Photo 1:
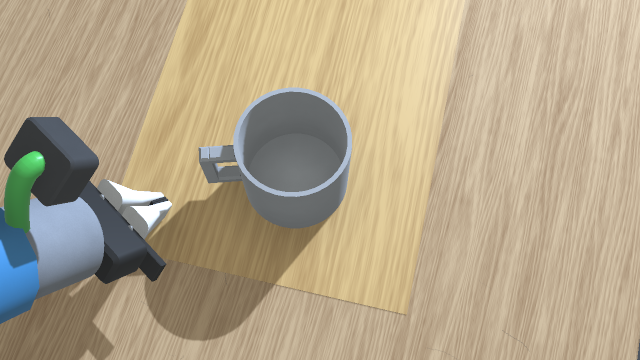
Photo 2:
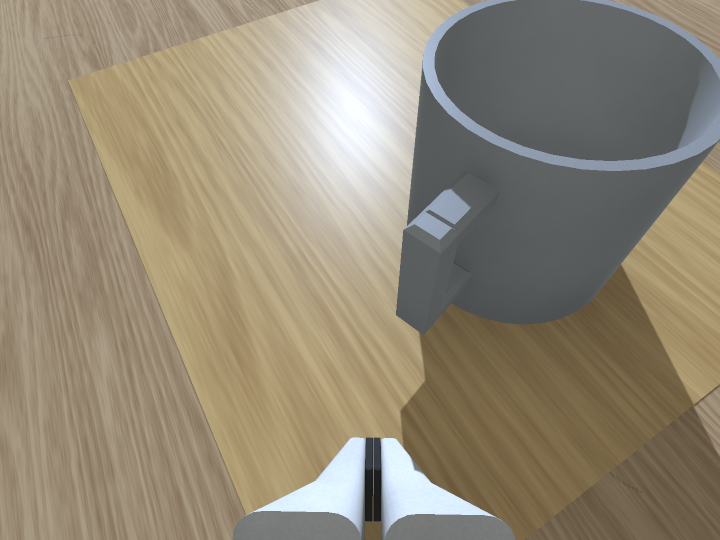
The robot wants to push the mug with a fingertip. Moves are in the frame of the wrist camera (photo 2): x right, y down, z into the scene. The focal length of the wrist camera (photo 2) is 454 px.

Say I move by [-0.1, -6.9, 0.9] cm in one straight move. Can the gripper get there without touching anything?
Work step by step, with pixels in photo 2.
Path of the gripper's tip: [373, 461] to [369, 246]
Height above the table: 0.7 cm to 3.8 cm
After 4.9 cm, a finger hits the mug at [398, 288].
Answer: No.
